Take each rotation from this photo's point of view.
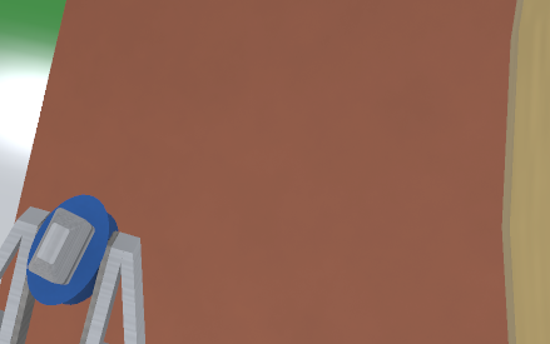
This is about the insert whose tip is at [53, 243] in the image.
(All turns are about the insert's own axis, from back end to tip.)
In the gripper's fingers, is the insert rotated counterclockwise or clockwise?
Clockwise
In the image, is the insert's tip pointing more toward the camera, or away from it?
Toward
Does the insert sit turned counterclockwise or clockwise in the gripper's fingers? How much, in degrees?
10 degrees clockwise
